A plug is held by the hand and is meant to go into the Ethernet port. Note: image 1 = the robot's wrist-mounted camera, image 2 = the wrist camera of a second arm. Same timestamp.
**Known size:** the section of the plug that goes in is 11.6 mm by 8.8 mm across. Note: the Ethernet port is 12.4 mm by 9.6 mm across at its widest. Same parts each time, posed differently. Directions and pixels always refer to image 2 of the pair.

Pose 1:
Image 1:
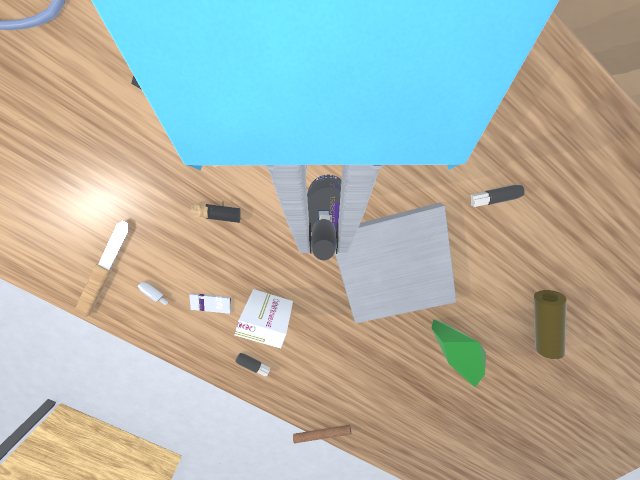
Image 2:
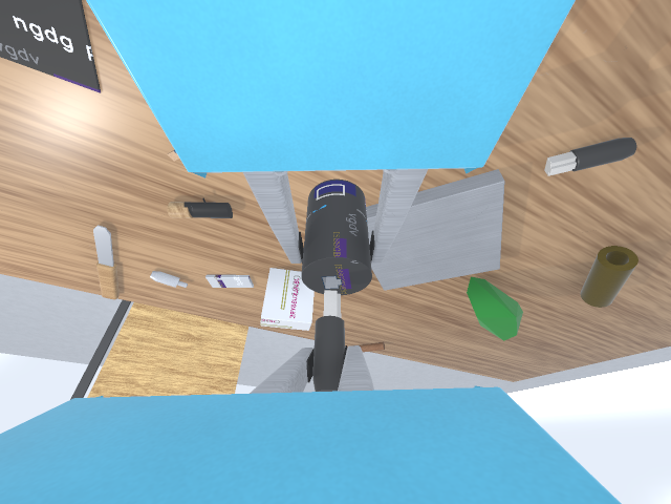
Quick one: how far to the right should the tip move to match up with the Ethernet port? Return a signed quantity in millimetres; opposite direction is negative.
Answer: 0.0
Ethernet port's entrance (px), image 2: (330, 282)
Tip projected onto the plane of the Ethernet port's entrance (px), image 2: (330, 282)

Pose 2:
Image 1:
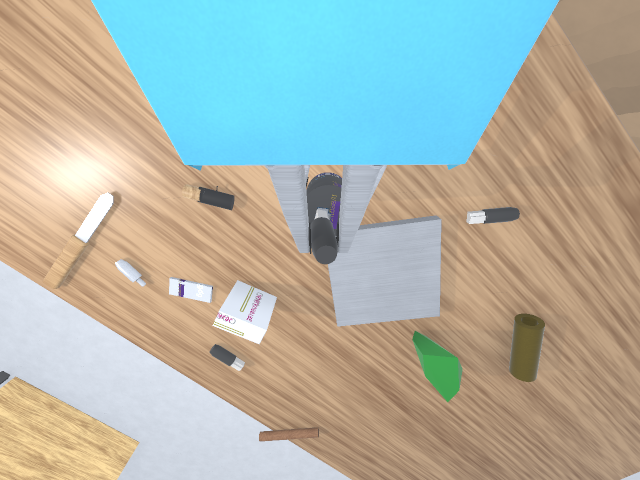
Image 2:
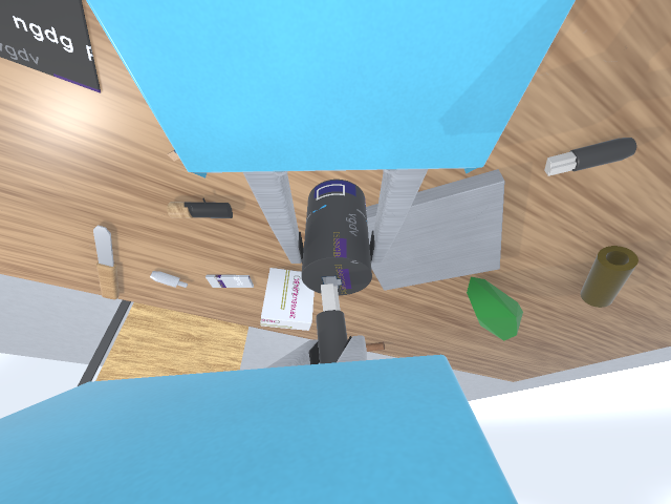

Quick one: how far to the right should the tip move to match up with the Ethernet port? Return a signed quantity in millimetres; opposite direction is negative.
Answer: 1.9
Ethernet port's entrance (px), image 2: (330, 282)
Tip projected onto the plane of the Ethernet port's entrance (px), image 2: (327, 282)

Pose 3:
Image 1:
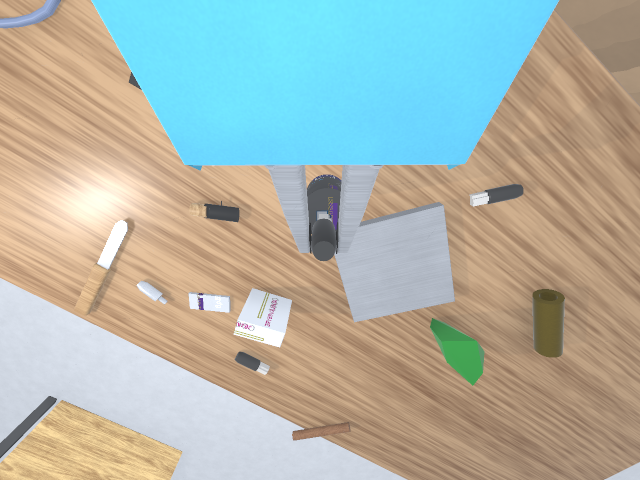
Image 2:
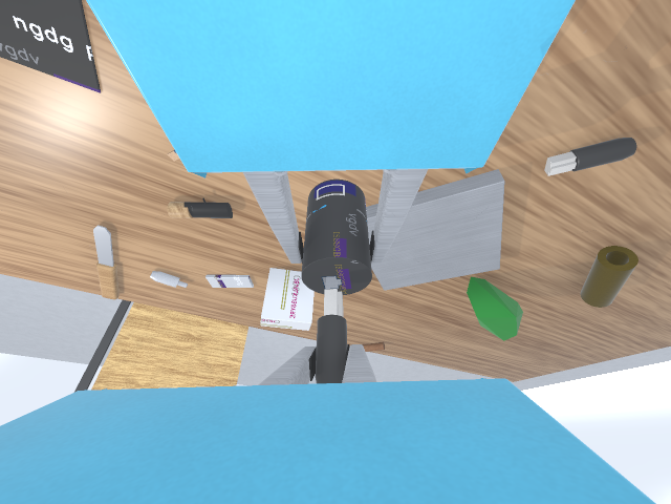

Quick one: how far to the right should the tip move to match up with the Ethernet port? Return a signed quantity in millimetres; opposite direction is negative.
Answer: -1.0
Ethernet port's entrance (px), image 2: (330, 282)
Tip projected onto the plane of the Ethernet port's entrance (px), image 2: (332, 281)

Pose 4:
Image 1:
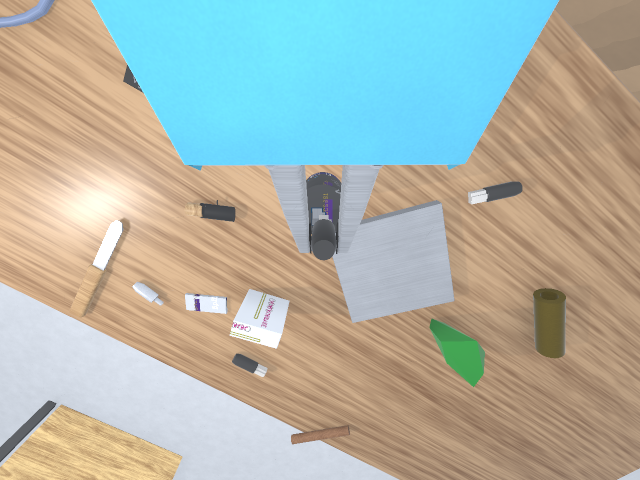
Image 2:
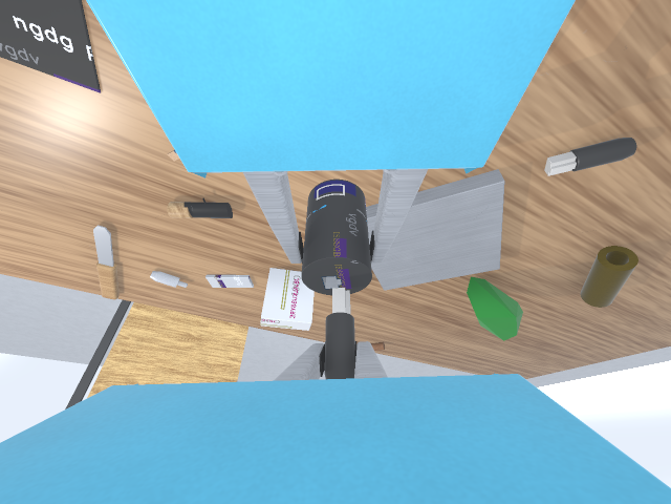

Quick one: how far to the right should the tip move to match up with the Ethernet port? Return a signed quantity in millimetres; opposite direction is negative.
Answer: -5.2
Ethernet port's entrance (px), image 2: (330, 282)
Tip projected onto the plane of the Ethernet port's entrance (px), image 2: (339, 284)

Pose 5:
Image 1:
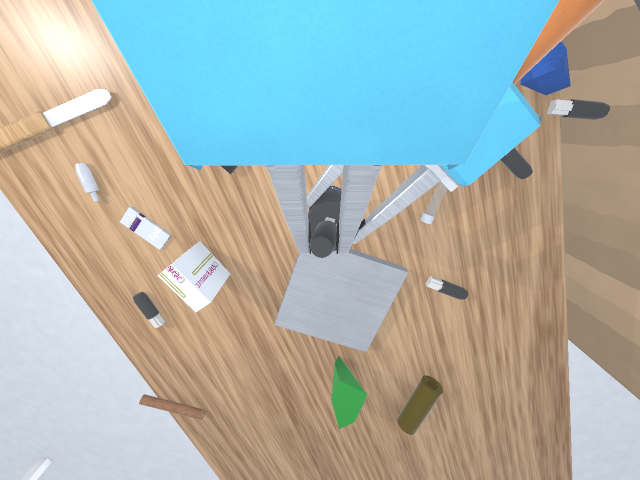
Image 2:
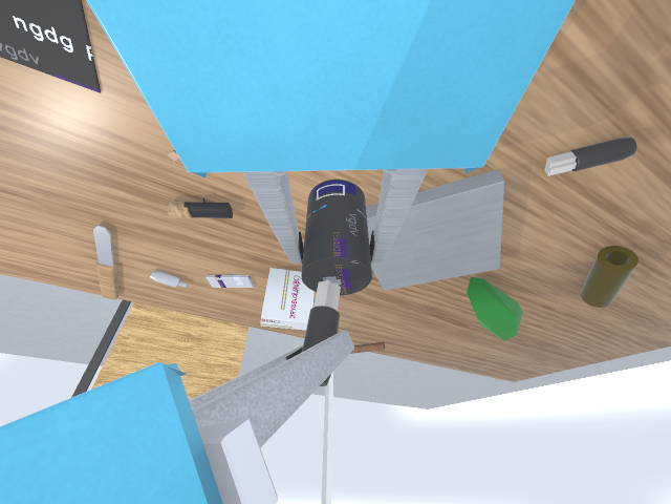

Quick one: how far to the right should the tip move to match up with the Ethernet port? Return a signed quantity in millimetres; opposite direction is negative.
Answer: 0.5
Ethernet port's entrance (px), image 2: (330, 282)
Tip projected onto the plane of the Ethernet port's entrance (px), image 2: (329, 278)
